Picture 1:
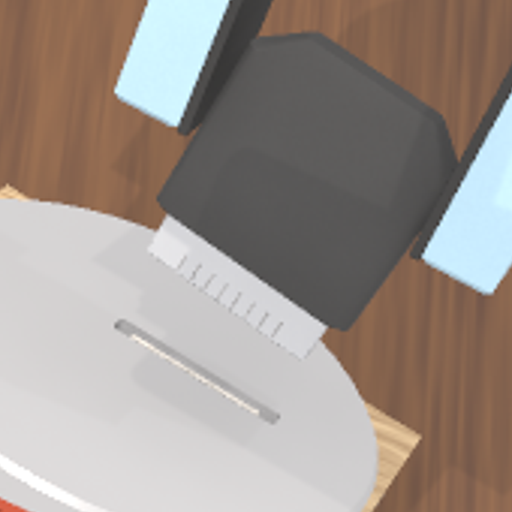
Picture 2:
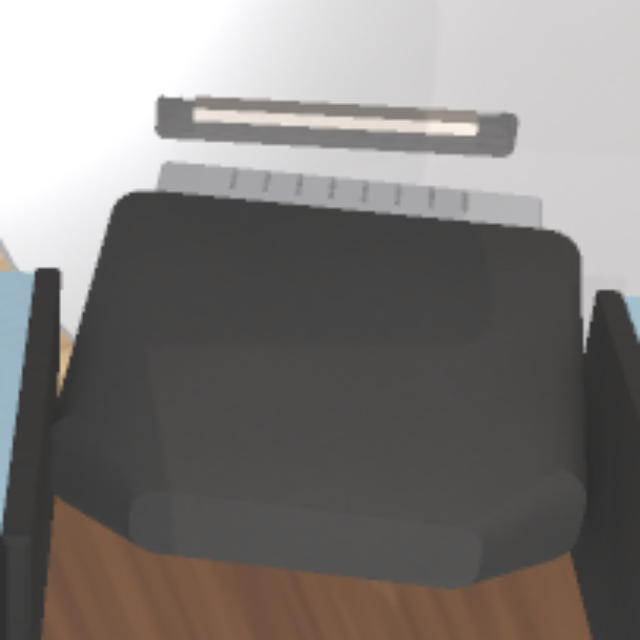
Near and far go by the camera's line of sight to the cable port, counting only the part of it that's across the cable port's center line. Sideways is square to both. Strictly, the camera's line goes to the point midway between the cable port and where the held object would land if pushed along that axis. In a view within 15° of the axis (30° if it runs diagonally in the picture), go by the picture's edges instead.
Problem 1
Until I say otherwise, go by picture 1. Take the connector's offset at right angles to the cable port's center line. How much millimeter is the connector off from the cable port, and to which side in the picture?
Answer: 1.0 mm to the left
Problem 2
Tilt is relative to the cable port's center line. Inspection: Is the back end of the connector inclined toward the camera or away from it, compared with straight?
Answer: The back end is inclined 4° away from the camera.
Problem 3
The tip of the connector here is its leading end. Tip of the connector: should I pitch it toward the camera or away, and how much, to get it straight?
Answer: Away, 4°
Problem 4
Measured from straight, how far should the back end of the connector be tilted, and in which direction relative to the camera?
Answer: 4°, toward the camera
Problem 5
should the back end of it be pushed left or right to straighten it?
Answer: left
